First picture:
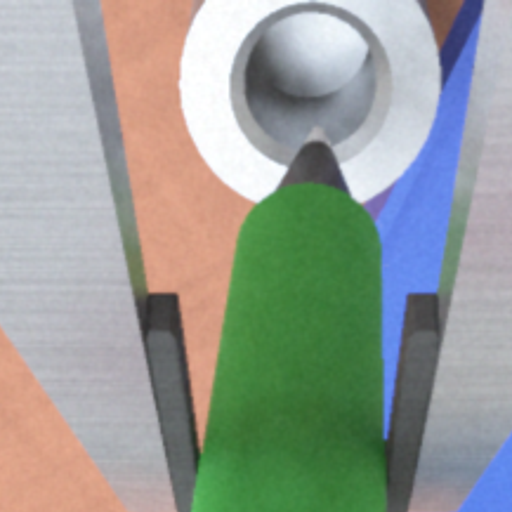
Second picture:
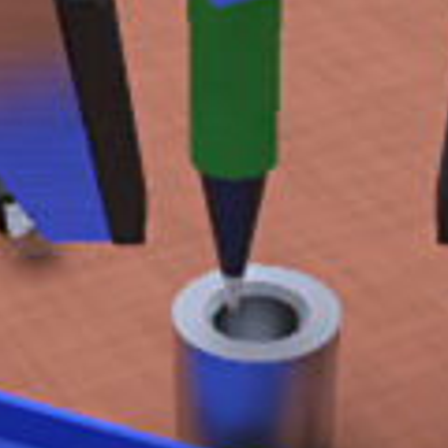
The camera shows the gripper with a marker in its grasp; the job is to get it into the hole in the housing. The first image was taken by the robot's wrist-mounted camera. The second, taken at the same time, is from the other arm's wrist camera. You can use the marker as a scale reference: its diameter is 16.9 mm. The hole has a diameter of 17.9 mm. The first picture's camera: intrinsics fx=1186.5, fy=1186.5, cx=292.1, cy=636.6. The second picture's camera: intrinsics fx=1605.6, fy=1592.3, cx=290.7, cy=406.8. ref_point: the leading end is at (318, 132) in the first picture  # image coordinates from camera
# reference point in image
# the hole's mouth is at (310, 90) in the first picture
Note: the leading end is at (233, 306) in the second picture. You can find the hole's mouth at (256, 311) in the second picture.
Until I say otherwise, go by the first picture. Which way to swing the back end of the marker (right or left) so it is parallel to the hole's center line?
right
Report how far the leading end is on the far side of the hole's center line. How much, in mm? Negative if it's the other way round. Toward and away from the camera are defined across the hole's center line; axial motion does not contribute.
4.9
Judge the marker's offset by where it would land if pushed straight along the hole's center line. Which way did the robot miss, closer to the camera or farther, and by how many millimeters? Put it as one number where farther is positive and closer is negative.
+4.9 mm
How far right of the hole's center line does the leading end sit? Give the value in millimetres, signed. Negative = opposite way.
0.8
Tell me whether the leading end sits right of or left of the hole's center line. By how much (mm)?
right, 0.8 mm
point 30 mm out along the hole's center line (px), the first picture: (313, 191)
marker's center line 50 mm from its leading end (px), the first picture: (303, 330)
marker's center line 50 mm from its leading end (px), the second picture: (234, 79)
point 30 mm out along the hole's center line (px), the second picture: (259, 185)
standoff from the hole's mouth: 1.9 mm
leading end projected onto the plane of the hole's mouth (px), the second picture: (232, 314)
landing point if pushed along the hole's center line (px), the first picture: (317, 127)
